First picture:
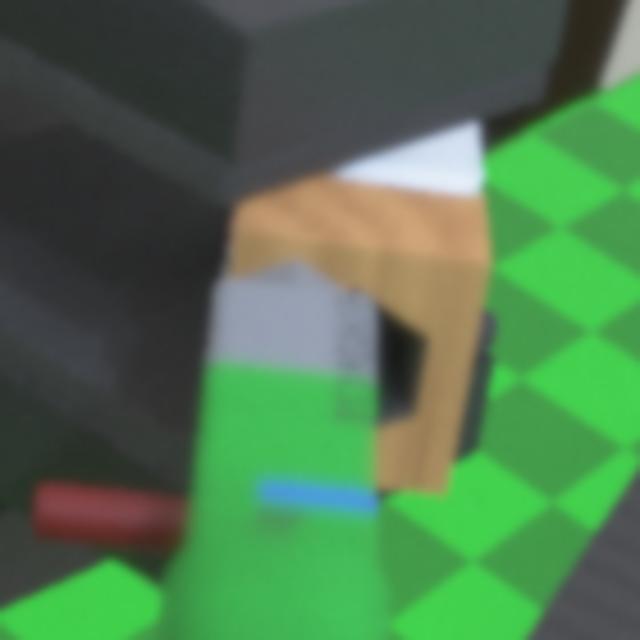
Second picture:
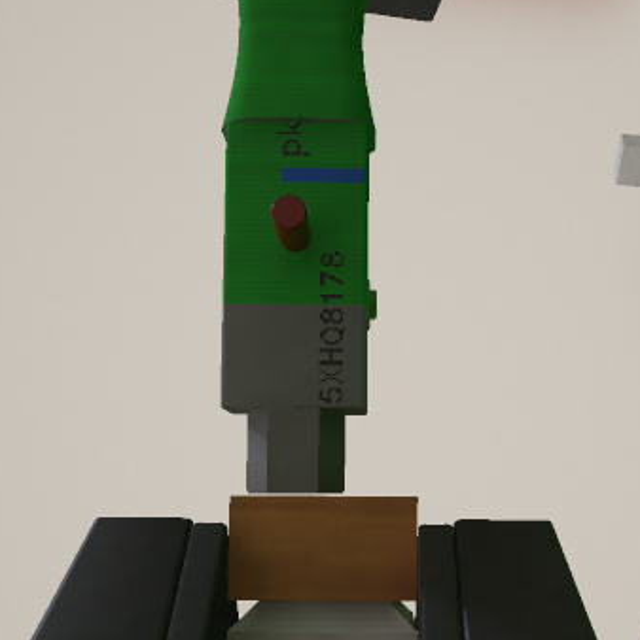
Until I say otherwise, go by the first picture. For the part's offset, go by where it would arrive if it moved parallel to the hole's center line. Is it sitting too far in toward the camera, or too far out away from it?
Too far in toward the camera

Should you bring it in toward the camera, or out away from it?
Out away from it

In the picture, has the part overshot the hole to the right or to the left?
It has overshot to the left.

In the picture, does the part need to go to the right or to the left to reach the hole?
It needs to go to the right.

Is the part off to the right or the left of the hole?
It's off to the left.
